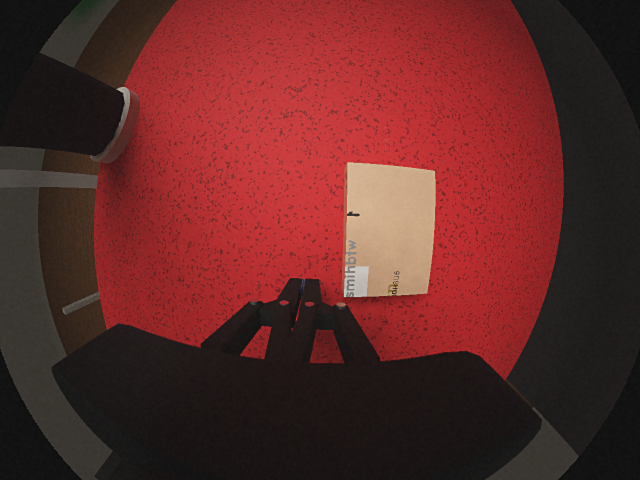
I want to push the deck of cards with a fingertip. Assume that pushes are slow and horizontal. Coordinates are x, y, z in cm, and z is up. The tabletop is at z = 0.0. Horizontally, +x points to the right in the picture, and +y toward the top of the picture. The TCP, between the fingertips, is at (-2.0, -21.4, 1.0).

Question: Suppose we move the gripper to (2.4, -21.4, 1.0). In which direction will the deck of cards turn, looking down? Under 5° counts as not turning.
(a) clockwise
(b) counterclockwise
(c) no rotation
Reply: b

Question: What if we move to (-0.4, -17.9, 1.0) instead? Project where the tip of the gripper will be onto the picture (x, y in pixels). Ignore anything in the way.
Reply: (327, 235)

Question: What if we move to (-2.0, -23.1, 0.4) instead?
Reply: (305, 303)

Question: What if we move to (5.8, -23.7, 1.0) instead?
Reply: (405, 309)

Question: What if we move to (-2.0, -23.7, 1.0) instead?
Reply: (305, 313)
